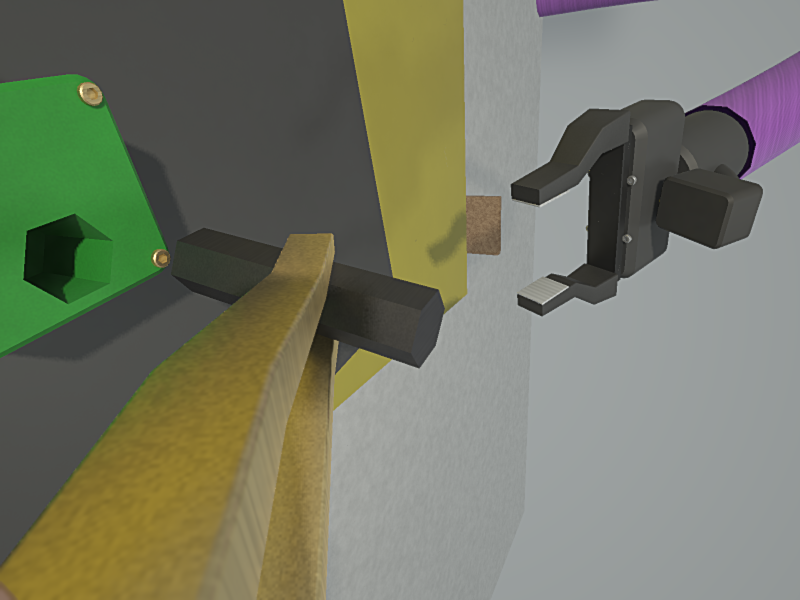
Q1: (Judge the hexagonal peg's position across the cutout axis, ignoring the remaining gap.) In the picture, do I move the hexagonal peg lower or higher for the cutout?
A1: Move it lower in the picture.
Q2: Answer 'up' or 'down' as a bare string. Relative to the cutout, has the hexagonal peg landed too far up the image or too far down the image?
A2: up
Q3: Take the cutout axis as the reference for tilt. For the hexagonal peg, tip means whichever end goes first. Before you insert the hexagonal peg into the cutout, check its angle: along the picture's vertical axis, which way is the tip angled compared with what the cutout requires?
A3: Up
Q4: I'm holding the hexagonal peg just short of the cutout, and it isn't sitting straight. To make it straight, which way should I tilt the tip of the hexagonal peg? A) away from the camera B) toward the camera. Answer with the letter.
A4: A
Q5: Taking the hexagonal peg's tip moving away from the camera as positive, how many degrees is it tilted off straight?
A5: -5°
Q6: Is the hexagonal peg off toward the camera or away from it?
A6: away
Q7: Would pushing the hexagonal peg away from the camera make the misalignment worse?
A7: Yes
